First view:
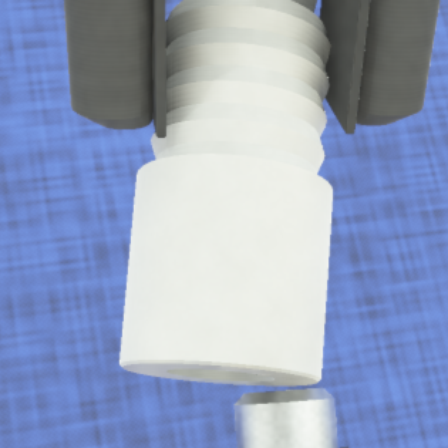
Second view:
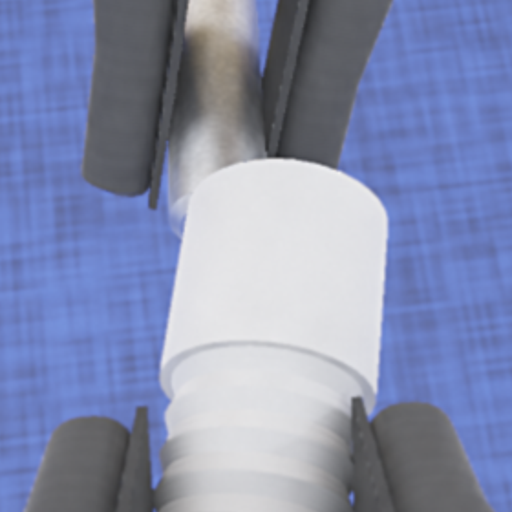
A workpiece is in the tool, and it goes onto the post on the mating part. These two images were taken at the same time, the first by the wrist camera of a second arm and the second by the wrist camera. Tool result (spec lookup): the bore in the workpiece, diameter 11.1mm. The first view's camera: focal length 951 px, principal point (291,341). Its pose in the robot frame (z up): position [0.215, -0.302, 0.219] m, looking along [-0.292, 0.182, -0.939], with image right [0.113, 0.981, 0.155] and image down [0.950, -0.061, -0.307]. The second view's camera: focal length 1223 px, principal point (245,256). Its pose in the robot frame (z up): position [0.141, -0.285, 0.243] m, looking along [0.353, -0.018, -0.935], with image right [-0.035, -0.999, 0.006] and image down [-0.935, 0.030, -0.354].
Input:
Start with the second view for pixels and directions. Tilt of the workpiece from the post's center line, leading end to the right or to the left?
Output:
right

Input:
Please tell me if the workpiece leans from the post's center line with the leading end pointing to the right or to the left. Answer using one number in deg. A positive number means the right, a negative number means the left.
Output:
+9

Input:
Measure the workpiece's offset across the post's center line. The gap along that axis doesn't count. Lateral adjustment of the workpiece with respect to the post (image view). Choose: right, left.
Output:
Left

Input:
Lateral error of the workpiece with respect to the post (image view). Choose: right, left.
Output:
Right

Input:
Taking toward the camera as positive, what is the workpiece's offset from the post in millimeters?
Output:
3.8 mm

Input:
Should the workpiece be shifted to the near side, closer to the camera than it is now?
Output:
No

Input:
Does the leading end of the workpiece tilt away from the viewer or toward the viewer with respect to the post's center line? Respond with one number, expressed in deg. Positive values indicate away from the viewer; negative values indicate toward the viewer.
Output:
-3

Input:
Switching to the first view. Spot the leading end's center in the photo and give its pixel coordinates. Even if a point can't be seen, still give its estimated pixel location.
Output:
(220,375)

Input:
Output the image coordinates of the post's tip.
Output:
(283,390)

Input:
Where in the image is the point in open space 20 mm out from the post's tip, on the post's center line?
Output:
(270,206)

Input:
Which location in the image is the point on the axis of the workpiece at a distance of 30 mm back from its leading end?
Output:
(242,95)

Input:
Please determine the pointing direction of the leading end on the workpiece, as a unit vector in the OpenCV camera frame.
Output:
[-0.07, 0.99, -0.13]

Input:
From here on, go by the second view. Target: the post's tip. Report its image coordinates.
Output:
(219,227)

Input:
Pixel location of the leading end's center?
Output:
(287,217)

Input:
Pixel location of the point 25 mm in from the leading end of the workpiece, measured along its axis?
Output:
(261,440)

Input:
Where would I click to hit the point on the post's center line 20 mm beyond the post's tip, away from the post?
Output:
(223,391)

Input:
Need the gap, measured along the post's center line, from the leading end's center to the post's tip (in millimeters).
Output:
2.0 mm

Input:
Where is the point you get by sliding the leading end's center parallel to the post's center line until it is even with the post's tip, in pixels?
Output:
(286,201)

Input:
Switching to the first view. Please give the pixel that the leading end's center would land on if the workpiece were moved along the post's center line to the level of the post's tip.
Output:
(222,395)
